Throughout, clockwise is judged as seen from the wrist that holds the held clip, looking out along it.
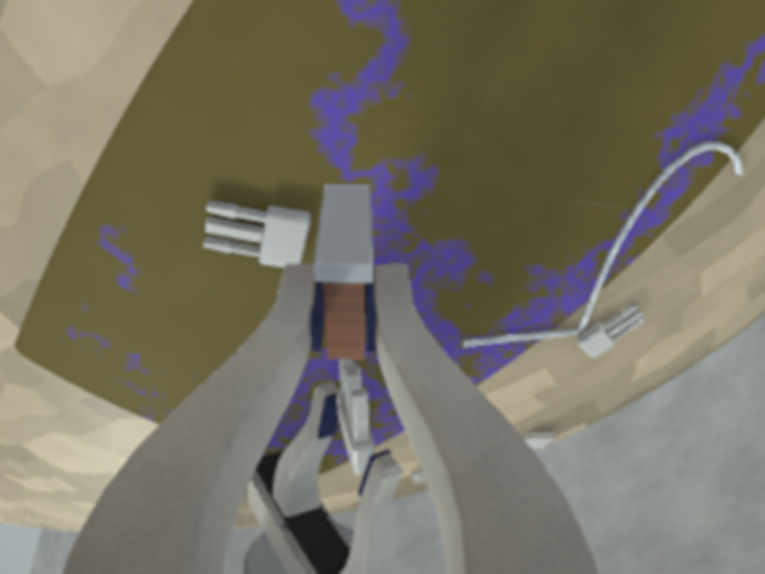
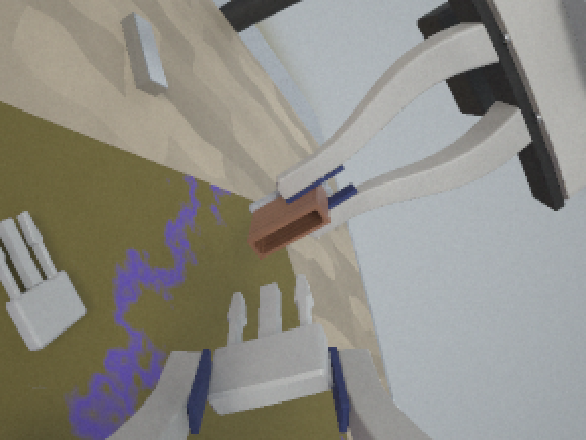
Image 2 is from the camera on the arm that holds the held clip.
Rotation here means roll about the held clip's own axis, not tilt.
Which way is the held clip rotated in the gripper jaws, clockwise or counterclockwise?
Counterclockwise
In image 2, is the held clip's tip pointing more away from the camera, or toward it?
Away
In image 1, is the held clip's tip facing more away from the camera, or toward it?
Toward
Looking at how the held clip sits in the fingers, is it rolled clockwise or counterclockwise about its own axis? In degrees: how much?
18° counterclockwise
